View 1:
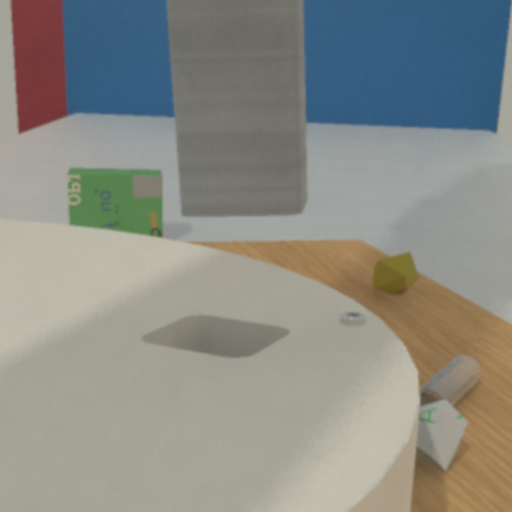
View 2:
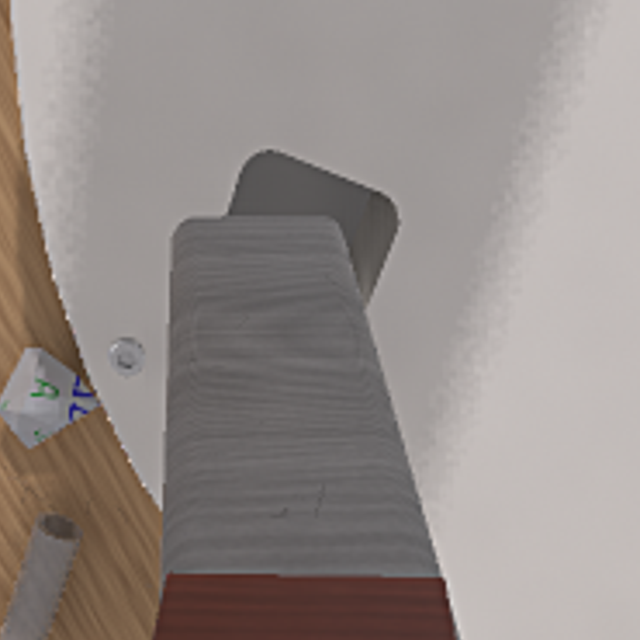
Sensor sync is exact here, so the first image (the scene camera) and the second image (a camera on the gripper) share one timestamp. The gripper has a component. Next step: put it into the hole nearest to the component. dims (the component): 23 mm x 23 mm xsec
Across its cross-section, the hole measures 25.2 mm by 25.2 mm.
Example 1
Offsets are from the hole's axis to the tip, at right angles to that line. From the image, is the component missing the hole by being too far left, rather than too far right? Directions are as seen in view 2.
Yes
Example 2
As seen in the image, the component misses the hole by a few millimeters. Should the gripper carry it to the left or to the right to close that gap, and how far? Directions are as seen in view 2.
To the right, 6 mm
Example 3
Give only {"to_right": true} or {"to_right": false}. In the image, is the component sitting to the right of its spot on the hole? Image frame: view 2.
{"to_right": false}
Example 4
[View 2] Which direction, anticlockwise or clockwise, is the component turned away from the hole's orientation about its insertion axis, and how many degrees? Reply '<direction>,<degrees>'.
anticlockwise,20
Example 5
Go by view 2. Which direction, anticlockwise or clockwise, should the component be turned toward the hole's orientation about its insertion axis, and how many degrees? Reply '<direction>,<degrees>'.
clockwise,20
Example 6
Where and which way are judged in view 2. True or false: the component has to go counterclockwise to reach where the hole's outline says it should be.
False.
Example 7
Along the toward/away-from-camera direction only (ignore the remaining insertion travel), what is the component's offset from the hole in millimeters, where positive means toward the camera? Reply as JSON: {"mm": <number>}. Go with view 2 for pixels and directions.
{"mm": 2}
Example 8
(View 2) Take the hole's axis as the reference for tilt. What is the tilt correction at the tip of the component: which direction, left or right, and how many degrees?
Right, 4°
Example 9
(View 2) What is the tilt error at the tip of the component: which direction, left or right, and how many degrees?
Left, 4°
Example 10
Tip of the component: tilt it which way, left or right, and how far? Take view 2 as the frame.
4° to the right
